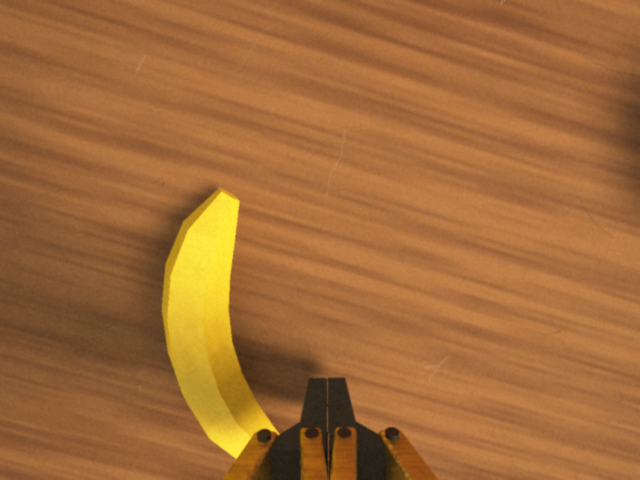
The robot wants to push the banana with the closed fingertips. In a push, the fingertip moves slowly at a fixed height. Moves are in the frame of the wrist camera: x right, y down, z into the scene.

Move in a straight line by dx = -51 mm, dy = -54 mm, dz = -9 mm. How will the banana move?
It slides, and turns counterclockwise by about 15° (seen from above).

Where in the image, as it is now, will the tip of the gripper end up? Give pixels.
[198, 276]

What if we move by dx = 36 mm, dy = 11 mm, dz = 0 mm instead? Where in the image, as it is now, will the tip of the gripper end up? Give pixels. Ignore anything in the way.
[413, 430]

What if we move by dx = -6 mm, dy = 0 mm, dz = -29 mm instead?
[311, 437]

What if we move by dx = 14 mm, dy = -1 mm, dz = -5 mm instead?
[361, 405]

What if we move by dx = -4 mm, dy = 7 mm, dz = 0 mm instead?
[317, 420]
